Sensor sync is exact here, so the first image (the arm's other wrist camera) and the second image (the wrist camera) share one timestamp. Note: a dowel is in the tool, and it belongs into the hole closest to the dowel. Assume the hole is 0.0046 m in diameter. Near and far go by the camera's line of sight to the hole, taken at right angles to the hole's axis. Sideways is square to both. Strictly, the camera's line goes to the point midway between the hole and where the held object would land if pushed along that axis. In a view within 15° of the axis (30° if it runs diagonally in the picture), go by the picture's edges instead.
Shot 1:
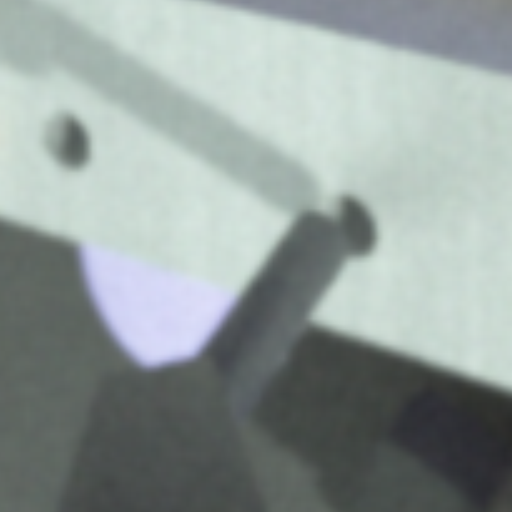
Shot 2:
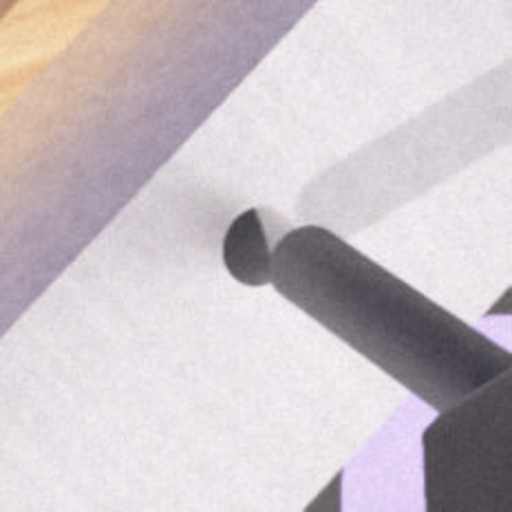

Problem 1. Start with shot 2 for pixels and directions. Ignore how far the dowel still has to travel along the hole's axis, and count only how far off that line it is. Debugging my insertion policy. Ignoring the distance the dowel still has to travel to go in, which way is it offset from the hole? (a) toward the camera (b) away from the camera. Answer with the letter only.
b
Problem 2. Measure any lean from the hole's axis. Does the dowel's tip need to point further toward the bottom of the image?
Yes
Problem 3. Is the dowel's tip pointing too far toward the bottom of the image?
No
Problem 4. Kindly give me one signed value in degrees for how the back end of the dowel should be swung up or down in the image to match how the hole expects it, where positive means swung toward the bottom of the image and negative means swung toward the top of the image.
-6°
